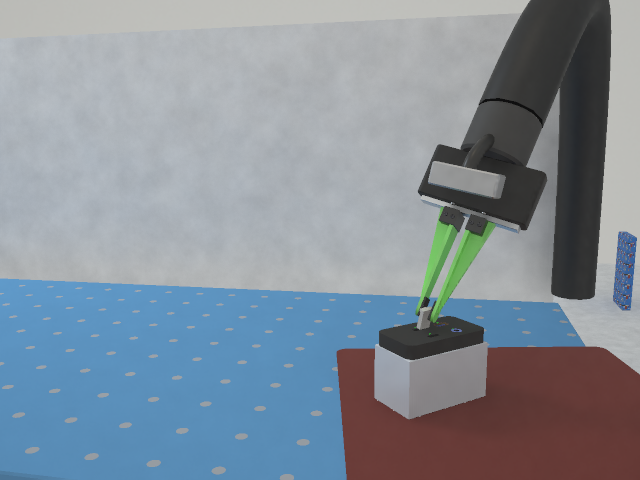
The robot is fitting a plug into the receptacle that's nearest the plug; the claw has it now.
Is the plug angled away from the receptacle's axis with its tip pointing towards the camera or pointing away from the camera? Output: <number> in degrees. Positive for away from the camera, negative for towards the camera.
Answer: 13

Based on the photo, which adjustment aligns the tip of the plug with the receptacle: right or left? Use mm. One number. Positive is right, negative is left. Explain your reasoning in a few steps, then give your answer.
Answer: Tip at (422, 327), receptacle at (418, 329)
Gap along the axis ≈ 0.9 mm
Pushed straight in, it lands at (422, 328)
Its miss has a component of 4.2 px right
Scale that way ≈ 0.98 px/mm
Offset = 4.2 / 0.98 = 4.3 mm
Final answer: -4.3

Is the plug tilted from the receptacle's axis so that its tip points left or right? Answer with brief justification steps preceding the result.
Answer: Tip at (422, 327)
20 mm back along its center line: (426, 311)
If it were straight, that would be at (423, 309)
The difference has a component of 3.3 px right
At about 0.99 px/mm, that's 3.3 / 0.99 = 3.3 mm
Its back end leans asin(3.3 / 20) = 9° that way, so its tip points left
Final answer: left
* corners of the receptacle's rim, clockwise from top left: (411, 329), (421, 327), (425, 329), (415, 331)
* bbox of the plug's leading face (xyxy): [416, 325, 429, 330]
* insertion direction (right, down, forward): [0.01, 0.98, 0.19]
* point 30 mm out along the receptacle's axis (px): (419, 301)
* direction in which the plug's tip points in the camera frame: [-0.12, 0.90, 0.42]
